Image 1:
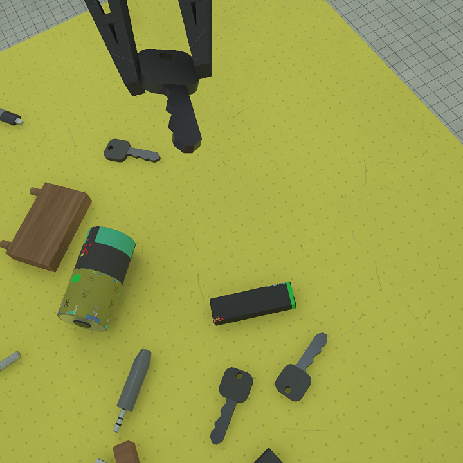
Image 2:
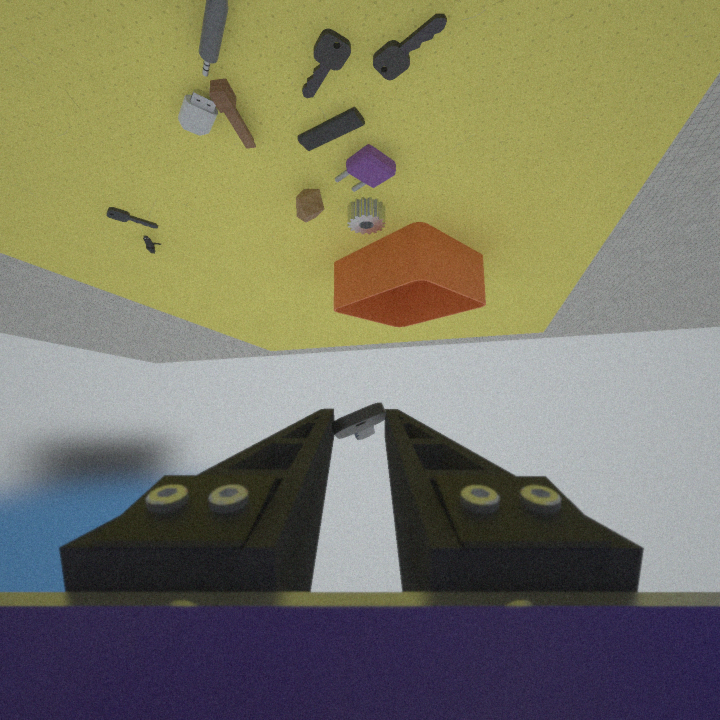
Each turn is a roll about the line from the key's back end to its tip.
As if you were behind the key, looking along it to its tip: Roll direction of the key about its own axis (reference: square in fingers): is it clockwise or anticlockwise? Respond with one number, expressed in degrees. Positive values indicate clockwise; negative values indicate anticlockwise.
-23
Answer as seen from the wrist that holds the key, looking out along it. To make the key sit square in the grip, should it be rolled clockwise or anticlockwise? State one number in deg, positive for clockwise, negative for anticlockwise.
23
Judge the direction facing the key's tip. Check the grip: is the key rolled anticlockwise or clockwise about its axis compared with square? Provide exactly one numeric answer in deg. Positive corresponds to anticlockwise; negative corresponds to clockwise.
-23
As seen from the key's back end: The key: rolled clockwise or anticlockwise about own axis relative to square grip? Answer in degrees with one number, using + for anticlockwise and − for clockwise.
23
